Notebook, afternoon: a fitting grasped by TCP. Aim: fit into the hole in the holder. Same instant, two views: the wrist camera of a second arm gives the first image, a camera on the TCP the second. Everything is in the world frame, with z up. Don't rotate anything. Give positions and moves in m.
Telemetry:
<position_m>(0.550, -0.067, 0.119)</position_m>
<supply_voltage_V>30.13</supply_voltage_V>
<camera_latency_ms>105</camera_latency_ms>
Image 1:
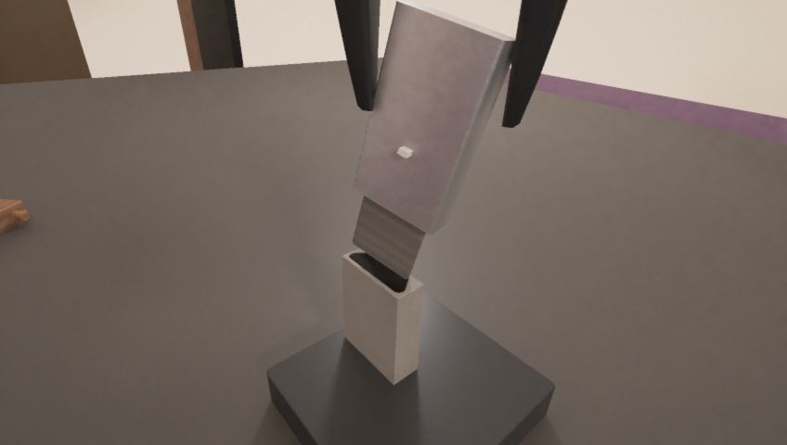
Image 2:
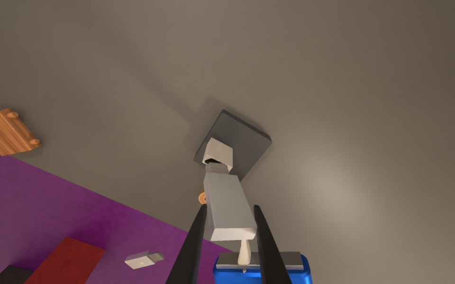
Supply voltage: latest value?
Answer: 30.13 V
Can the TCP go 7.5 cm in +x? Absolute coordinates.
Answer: (0.625, -0.067, 0.119)
